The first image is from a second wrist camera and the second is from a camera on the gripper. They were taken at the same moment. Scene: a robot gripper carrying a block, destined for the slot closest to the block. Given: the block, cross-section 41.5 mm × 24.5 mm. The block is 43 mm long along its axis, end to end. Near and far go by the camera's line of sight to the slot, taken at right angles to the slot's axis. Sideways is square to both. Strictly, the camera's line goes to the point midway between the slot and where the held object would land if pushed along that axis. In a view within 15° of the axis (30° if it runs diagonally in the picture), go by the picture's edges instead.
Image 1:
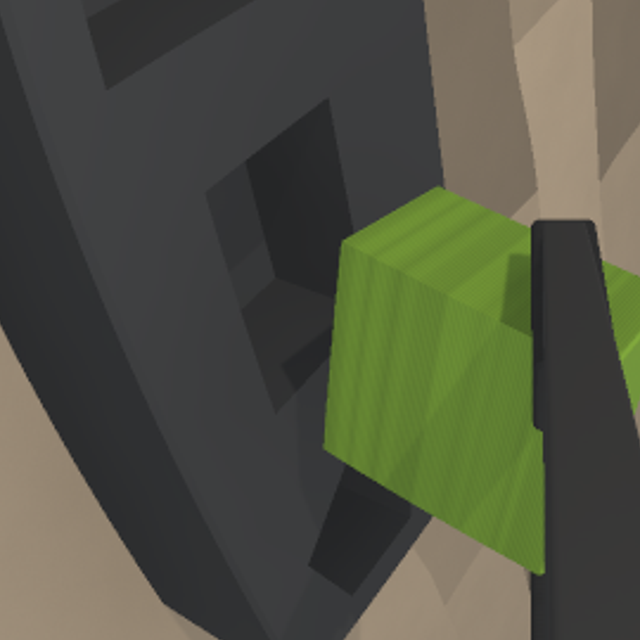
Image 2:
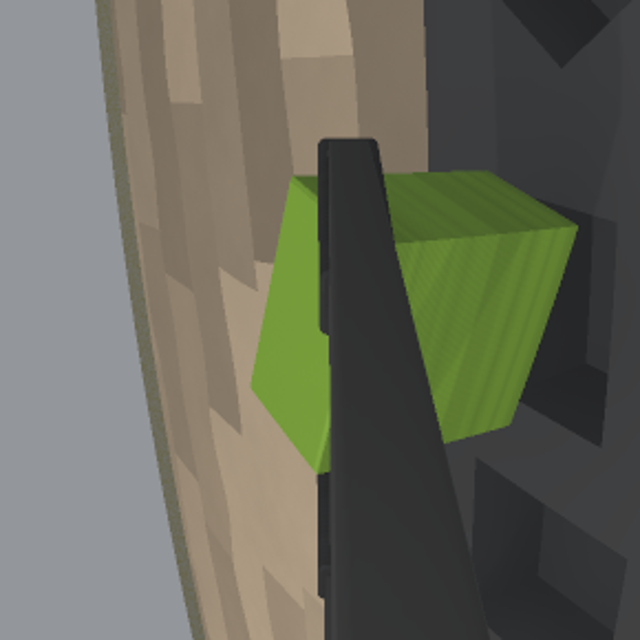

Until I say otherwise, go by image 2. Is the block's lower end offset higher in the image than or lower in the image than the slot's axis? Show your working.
Leading end at (502, 298), slot at (557, 318)
Gap along the axis ≈ 14.0 mm
Pushed straight in, it lands at (557, 281)
Its miss has a component of 35.7 px up in the image
Scale that way ≈ 5.03 px/mm
Offset = 35.7 / 5.03 = 7.1 mm
Answer: Higher

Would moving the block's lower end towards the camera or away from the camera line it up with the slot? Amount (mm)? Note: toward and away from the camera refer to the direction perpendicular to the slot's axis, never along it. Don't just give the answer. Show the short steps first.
Image 2: leading end at (502, 298), slot at (557, 318)
Image 1: leading end at (375, 319), slot at (298, 261)
Let g be the gap along the axis, d the offset away from image 2's camera, and s the offset downward in image 2
s ≈ -7.1 mm
In image 2 it looks 8.5 mm out along the axis: 0.78 g + 0.63 d + 0.02 s = 8.5
In image 1 it looks 4.9 mm across the axis (down is positive): -0.98 d - 0.22 s = 4.9
Solving: g = 13.8 mm, d = -3.4 mm
Answer: Away, 3.4 mm

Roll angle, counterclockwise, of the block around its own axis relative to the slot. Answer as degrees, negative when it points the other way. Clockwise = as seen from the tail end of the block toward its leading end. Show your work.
Across its leading end, its midline runs from (473, 386) to (532, 199)
Matched to the slot, that would run from (488, 397) to (515, 192)
So it's rolled about 13° clockwise
Answer: -13

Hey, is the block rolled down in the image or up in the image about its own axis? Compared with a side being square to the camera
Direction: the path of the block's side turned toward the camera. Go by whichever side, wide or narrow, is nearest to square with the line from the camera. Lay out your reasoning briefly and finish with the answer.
Across its leading end, its midline runs from (473, 386) to (532, 199)
Square to the camera, that would run from (517, 404) to (485, 192)
So it's rolled about 35° down in the image
Answer: Down

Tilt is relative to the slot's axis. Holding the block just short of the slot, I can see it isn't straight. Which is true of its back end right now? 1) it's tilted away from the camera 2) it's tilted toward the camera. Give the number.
2

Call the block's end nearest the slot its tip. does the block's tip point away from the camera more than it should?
yes
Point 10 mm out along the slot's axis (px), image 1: (346, 277)
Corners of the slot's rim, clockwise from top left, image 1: (204, 192), (328, 96), (370, 311), (275, 414)
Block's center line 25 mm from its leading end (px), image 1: (505, 388)
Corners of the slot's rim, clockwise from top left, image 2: (511, 190), (617, 222), (601, 448), (507, 394)
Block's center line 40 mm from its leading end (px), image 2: (317, 325)
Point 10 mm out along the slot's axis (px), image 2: (519, 332)
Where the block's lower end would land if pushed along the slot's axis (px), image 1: (309, 295)
